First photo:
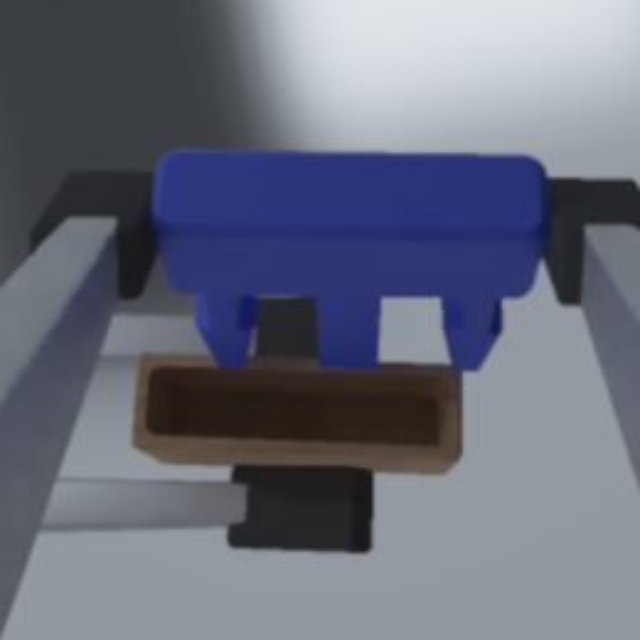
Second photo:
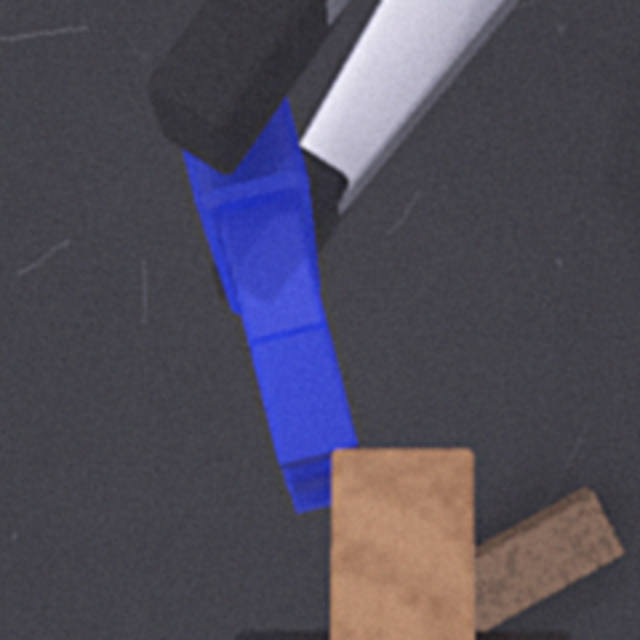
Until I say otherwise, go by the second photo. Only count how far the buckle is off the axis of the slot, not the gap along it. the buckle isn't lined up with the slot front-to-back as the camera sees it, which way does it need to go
forward, toward the camera
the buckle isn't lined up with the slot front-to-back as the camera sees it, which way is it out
back, away from the camera
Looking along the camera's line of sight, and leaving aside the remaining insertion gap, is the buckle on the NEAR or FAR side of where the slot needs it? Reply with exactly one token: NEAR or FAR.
FAR
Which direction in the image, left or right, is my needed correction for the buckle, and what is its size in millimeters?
Right, 8 mm
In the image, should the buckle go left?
No
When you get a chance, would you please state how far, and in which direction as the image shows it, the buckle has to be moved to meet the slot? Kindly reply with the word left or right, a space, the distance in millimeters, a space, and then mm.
right 8 mm
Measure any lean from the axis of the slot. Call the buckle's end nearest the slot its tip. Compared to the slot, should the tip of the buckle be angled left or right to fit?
Left.
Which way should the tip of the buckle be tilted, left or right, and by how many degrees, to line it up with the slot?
Left, 14.3 degrees
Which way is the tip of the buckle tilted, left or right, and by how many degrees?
Right, 14.3 degrees
